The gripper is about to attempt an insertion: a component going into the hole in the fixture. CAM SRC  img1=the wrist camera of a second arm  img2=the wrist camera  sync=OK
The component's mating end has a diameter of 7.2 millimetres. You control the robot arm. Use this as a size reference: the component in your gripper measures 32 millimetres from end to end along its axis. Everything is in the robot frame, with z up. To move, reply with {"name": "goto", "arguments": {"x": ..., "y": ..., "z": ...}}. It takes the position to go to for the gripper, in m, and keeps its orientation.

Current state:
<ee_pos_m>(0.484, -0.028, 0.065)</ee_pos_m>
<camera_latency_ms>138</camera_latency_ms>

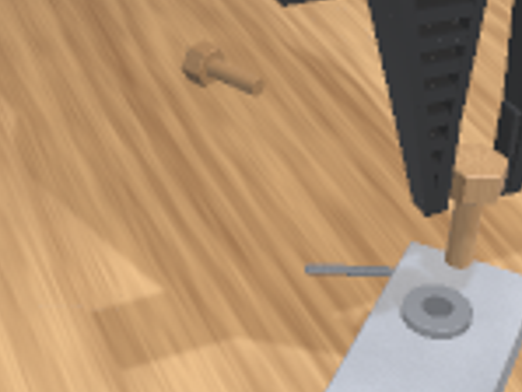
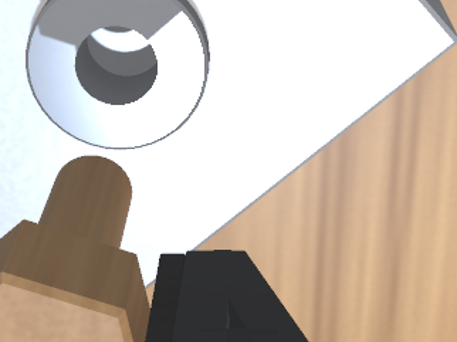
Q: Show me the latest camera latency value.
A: 138 ms
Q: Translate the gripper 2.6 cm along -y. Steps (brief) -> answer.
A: Now at (0.484, -0.028, 0.065)
Move by (0.000, -0.026, 0.000)
x: 0.484 + 0.000 = 0.484
y: -0.028 - 0.026 = -0.054
z: 0.065 + 0.000 = 0.065
=> {"name": "goto", "arguments": {"x": 0.484, "y": -0.054, "z": 0.065}}
